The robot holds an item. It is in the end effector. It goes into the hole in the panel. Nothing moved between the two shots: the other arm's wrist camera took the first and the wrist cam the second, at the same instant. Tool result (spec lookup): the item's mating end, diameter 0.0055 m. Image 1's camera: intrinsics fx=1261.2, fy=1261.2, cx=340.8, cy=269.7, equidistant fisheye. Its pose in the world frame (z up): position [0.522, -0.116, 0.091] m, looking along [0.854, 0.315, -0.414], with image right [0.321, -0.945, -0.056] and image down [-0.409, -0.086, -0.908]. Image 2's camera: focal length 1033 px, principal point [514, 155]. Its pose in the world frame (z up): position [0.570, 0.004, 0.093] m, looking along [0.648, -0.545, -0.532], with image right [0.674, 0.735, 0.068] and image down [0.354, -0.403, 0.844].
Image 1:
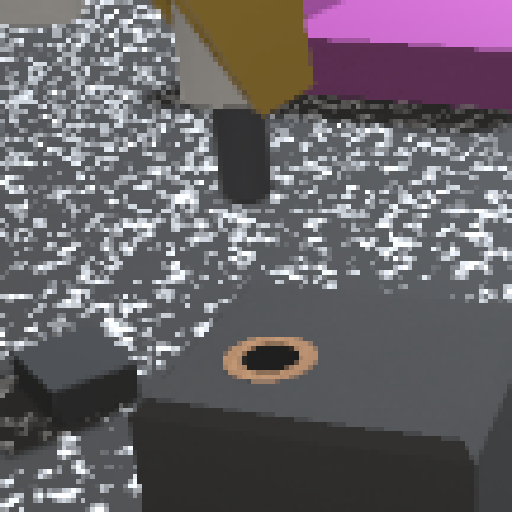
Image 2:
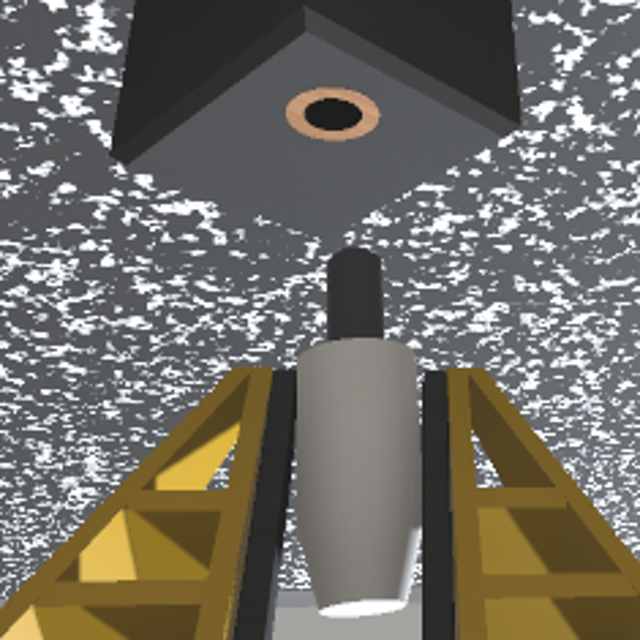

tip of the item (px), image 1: [248, 198]
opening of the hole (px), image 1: [270, 358]
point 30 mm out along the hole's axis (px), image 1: [245, 79]
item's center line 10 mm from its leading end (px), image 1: [238, 102]
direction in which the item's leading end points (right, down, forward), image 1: [0.07, 0.92, 0.38]
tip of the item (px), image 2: [354, 255]
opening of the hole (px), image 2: [333, 114]
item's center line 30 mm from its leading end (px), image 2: [362, 576]
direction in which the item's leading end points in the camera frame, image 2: [-0.10, -0.84, 0.53]
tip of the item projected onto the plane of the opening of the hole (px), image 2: [356, 114]
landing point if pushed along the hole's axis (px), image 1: [261, 348]

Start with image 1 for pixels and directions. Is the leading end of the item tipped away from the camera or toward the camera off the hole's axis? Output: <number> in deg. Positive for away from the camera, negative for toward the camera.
-2

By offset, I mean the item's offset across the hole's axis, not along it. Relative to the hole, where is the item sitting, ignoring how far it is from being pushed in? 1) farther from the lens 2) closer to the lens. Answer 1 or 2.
1

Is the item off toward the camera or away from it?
away

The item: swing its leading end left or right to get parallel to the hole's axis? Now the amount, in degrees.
left, 1°

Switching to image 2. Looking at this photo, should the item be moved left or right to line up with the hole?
It should be moved left.

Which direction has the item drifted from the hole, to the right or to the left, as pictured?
It has drifted to the right.
